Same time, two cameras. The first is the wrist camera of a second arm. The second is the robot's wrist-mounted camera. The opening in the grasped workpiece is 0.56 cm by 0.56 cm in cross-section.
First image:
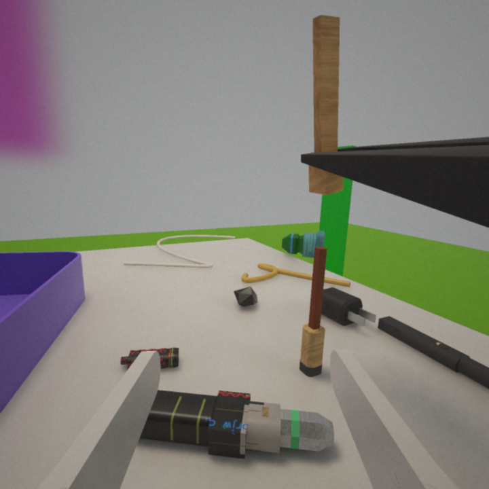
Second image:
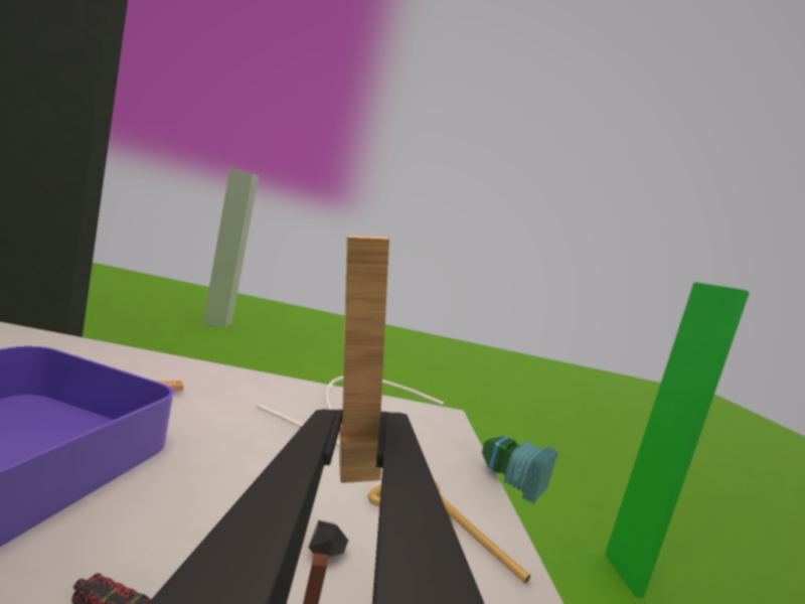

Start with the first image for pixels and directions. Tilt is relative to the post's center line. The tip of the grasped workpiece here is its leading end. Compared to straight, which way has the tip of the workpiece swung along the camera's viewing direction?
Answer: Away from the camera
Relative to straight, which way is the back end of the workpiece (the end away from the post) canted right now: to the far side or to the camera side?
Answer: Camera side
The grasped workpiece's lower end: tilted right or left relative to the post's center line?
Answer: Right
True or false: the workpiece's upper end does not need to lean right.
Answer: false
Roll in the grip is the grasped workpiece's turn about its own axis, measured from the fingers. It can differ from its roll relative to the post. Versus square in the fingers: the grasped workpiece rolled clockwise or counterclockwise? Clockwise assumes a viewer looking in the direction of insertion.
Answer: Counterclockwise
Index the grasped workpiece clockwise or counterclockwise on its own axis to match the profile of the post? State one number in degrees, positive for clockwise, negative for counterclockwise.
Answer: 5
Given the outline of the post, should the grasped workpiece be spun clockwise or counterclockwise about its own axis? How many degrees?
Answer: 5° clockwise
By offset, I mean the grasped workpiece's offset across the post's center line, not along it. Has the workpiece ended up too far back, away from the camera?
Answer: Yes
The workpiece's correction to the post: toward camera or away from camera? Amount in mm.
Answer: Toward camera, 10 mm.
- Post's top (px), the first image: (320, 247)
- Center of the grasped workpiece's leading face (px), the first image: (325, 191)
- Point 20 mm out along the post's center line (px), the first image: (324, 212)
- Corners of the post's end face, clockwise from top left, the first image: (314, 247), (321, 246), (327, 248), (320, 249)
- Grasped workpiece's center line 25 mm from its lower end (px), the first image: (325, 145)
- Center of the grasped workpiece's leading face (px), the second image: (359, 470)
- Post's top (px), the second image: (320, 559)
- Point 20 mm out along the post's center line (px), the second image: (332, 507)
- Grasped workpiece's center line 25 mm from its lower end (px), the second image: (361, 405)
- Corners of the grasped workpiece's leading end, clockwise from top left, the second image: (338, 459), (376, 457), (381, 481), (340, 484)
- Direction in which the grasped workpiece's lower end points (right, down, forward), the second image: [-0.06, 0.97, 0.23]
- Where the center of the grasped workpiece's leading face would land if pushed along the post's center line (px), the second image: (341, 547)
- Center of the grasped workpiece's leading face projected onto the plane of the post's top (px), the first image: (321, 244)
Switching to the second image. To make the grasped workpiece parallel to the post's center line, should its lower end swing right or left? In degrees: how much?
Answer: 10° left
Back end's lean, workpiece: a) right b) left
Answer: b
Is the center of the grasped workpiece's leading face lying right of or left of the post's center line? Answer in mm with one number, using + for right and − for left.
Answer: 6
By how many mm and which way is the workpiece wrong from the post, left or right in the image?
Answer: 6 mm right
